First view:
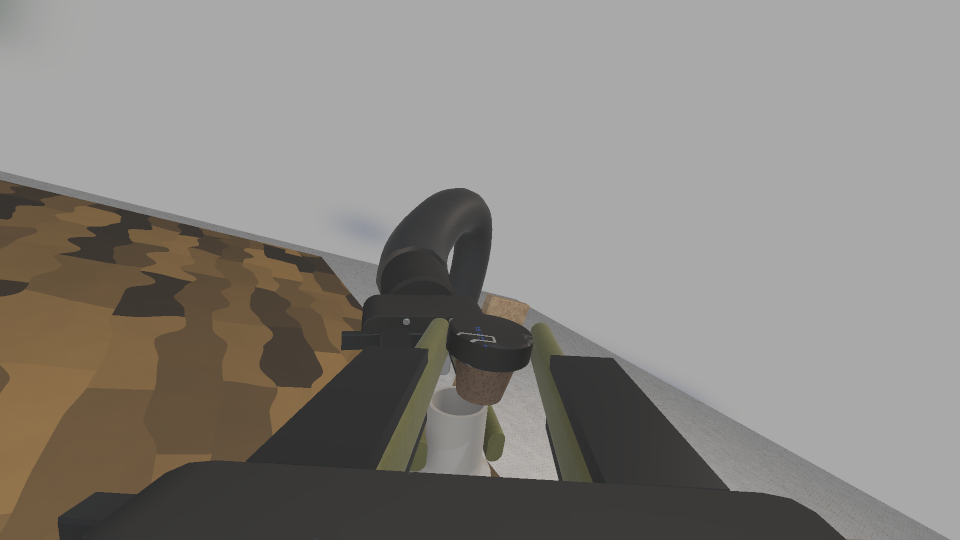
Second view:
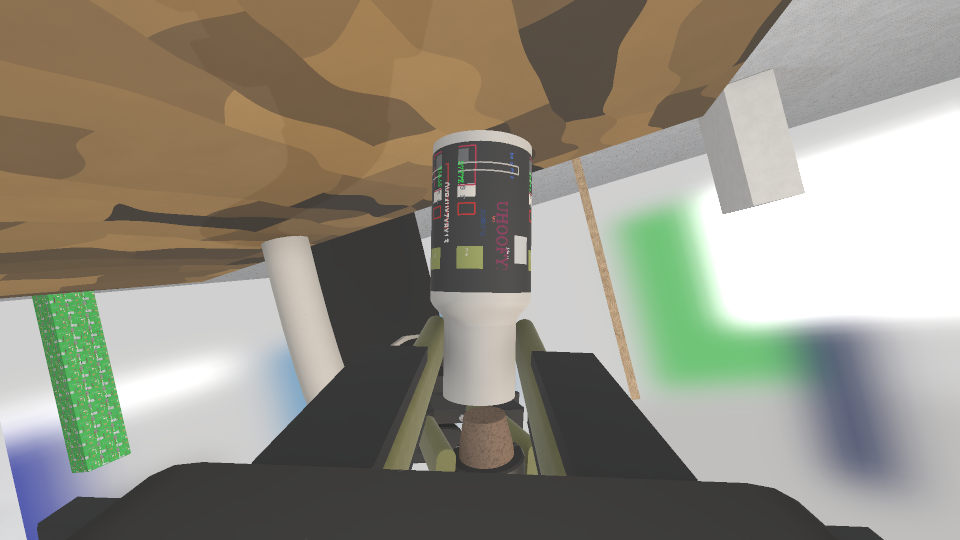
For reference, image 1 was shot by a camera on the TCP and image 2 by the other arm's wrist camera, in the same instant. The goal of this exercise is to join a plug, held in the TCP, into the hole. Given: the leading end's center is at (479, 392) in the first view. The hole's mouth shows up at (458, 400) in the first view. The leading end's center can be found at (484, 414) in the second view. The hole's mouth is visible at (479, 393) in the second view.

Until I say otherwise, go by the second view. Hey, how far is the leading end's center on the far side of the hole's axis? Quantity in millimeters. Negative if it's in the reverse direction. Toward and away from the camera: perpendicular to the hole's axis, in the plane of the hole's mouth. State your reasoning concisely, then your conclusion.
The second view: leading end at (484, 414), hole at (479, 393)
The first view: leading end at (479, 392), hole at (458, 400)
Let g be the gap along the axis, d the offset away from the second view's camera, and s the offset to the right in the second view
s ≈ 2.5 mm
In the second view it looks 9.3 mm out along the axis: 0.96 g - 0.29 d = 9.3
In the first view it looks 8.6 mm across the axis (right is positive): 0.28 d + 0.96 s = 8.6
Solving: g = 16.4 mm, d = 22.1 mm
Final answer: 22.1
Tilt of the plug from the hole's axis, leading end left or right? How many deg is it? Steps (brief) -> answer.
Leading end at (484, 414)
20 mm back along its center line: (486, 456)
If it were straight, that would be at (483, 457)
The difference has a component of 2.6 px right
At about 2.11 px/mm, that's 2.6 / 2.11 = 1.2 mm
Its rear end leans asin(1.2 / 20) = 3° that way, so its leading end points left
Final answer: Left, 3°
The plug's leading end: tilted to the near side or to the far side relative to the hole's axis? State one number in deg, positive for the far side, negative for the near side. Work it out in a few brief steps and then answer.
Leading end at (484, 414)
20 mm back along its center line: (486, 456)
If it were straight, that would be at (483, 457)
The difference has a component of 1.2 px to the far side
At about 1.01 px/mm, that's 1.2 / 1.01 = 1.2 mm
Its rear end leans asin(1.2 / 20) = 3° that way, so its leading end points to the near side
Final answer: -3
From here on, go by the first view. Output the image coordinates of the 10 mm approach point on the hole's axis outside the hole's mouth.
(460, 381)
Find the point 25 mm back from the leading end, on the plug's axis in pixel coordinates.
(490, 338)
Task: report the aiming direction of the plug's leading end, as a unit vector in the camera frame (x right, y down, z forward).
[-0.18, 0.96, 0.20]
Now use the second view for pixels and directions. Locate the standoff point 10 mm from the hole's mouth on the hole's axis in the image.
(478, 418)
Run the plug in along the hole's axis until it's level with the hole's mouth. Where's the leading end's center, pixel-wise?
(485, 379)
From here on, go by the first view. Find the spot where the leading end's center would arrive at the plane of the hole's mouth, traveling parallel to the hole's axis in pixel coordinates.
(475, 426)
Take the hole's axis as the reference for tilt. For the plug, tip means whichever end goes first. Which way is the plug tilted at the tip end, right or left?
Left
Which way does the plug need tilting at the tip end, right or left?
Right
